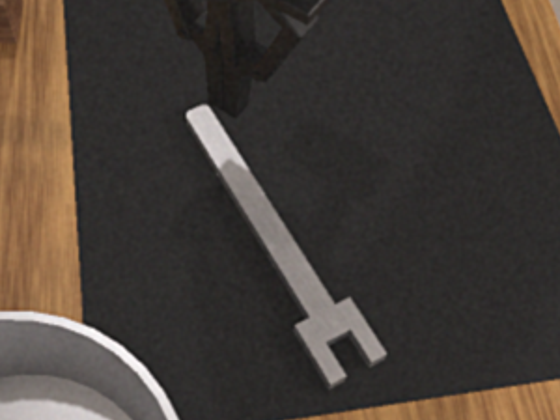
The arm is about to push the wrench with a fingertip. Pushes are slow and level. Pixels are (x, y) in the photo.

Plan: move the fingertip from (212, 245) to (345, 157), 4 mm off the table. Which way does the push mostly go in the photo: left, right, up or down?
right

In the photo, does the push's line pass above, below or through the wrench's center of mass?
Above it

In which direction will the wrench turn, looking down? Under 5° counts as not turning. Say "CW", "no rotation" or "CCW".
CW
